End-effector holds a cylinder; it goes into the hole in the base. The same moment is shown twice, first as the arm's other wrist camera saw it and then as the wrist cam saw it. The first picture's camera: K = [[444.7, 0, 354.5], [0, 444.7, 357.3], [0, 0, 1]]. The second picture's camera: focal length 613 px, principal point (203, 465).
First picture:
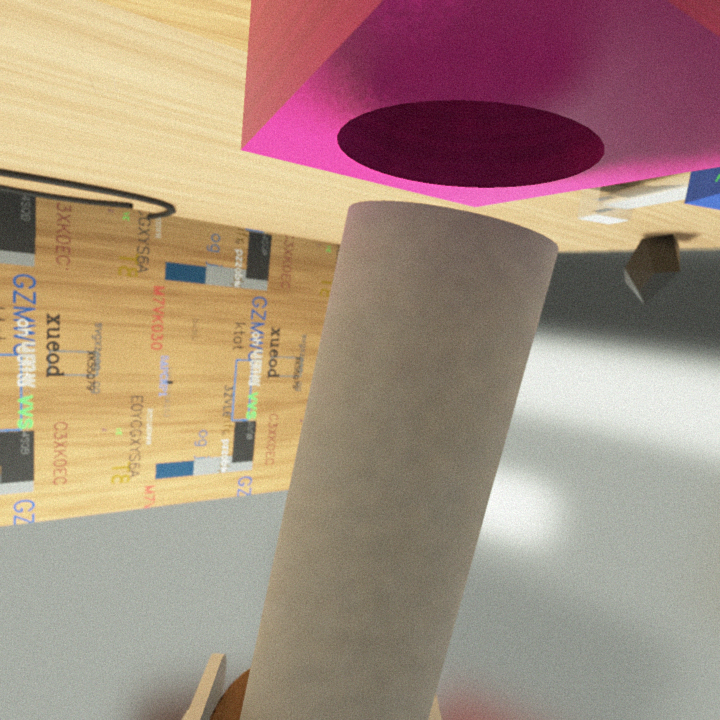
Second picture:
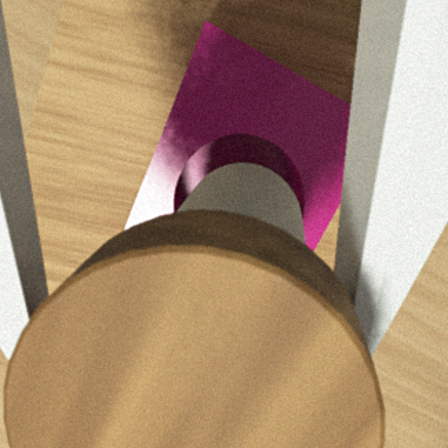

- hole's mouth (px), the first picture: (462, 155)
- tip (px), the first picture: (448, 232)
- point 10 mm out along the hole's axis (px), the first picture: (451, 233)
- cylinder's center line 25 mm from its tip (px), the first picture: (407, 401)
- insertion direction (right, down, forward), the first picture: [0.11, -0.98, -0.15]
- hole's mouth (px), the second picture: (238, 208)
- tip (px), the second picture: (241, 229)
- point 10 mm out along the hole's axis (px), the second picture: (240, 216)
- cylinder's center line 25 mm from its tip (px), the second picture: (235, 255)
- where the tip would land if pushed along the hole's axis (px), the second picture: (239, 221)
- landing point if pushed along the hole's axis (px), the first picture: (458, 162)

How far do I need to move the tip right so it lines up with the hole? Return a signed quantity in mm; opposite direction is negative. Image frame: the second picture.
-0.3

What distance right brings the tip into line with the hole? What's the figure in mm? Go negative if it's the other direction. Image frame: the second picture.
-0.3

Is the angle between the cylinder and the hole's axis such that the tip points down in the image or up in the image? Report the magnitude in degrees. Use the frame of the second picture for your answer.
1° down

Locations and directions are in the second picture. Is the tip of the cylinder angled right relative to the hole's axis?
yes

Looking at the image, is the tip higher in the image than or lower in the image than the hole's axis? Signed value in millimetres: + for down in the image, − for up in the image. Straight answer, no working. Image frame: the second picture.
3.0

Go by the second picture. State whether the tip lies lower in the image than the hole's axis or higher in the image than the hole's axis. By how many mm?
3.0 mm lower
